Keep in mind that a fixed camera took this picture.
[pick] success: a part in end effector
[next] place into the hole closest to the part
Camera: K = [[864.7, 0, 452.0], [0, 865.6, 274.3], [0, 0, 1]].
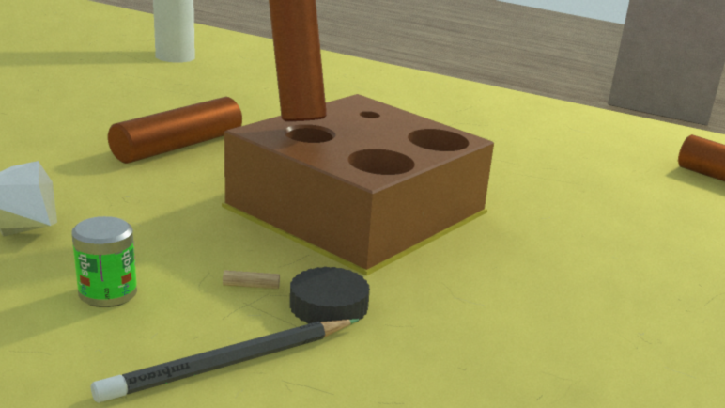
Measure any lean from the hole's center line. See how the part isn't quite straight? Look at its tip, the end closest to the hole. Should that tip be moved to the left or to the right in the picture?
Left
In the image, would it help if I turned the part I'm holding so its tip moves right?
No
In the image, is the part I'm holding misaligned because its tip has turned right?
Yes
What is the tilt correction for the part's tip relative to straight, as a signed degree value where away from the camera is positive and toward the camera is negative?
+16°
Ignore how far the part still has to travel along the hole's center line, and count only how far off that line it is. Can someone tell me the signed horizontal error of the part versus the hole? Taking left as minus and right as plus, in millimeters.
-4.1 mm
